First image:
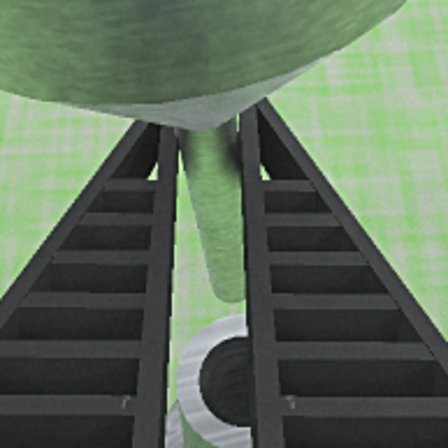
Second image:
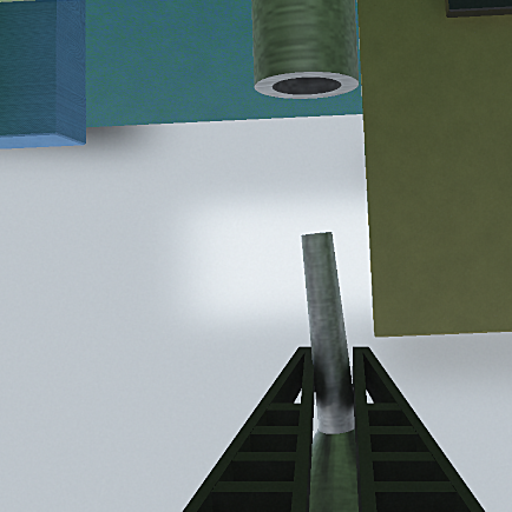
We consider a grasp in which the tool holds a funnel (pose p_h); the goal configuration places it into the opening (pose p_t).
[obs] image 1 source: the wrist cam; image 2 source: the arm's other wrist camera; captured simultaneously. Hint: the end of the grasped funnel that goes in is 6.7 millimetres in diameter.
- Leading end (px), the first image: (233, 282)
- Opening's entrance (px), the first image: (243, 380)
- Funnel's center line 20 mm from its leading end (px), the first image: (215, 180)
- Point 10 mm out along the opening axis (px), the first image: (241, 345)
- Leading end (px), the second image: (316, 233)
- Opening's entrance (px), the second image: (306, 86)
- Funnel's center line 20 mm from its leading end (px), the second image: (329, 351)
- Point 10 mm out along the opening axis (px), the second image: (309, 142)
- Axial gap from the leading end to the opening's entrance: 0.0258 m
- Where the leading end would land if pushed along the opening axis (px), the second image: (310, 86)
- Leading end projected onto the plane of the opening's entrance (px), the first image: (238, 379)
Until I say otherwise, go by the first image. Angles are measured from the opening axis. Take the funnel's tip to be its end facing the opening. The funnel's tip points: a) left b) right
b
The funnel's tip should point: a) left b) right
a
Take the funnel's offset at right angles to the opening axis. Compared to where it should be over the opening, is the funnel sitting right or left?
left
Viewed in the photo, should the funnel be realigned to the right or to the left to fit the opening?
Right
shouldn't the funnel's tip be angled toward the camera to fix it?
no
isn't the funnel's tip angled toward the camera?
yes
